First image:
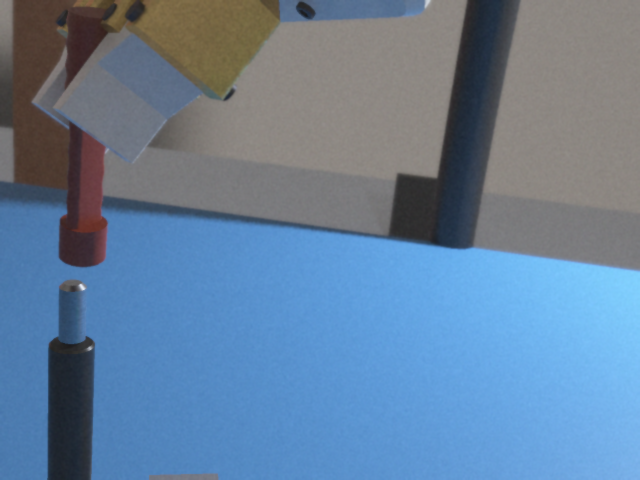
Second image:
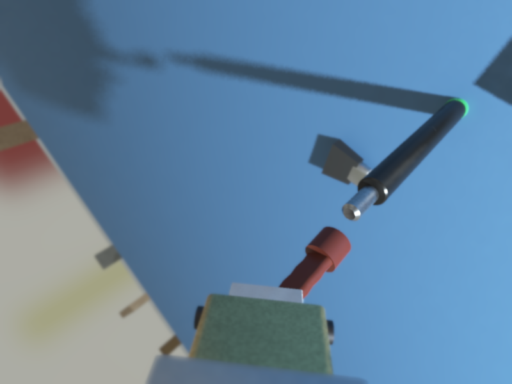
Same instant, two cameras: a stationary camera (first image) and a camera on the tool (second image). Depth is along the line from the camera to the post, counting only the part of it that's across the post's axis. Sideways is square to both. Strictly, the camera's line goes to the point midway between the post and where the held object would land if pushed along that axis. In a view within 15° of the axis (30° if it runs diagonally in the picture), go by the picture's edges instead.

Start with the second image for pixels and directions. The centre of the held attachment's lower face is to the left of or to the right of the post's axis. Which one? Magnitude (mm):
Right, 2.9 mm
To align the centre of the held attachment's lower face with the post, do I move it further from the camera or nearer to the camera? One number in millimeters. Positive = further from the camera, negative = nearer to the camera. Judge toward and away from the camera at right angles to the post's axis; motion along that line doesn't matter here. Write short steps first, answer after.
The second image: leading end at (336, 239), post at (349, 214)
The first image: leading end at (82, 256), post at (72, 282)
Let g be the gap along the axis, d the offset away from the second image's camera, and s the offset to the right in the second image
s ≈ 2.9 mm
In the second image it looks 9.2 mm out along the axis: 0.68 g + 0.73 d - 0.01 s = 9.2
In the first image it looks 6.6 mm out along the axis: 0.93 g - 0.35 d - 0.06 s = 6.6
Solving: g = 8.9 mm, d = 4.3 mm
So: -4.3
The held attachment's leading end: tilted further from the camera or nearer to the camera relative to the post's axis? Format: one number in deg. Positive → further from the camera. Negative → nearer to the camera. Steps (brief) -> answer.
Leading end at (336, 239)
20 mm back along its center line: (301, 280)
If it were straight, that would be at (302, 274)
The difference has a component of 6.0 px further from the camera
At about 1.8 px/mm, that's 6.0 / 1.8 = 3.3 mm
Its tail end leans asin(3.3 / 20) = 9° that way, so its leading end points nearer to the camera
So: -9
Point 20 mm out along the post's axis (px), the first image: (74, 209)
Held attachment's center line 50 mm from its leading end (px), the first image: (91, 65)
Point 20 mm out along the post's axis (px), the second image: (317, 245)
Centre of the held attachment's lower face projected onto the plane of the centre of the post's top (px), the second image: (349, 226)
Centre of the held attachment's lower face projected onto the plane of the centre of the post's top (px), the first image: (81, 289)
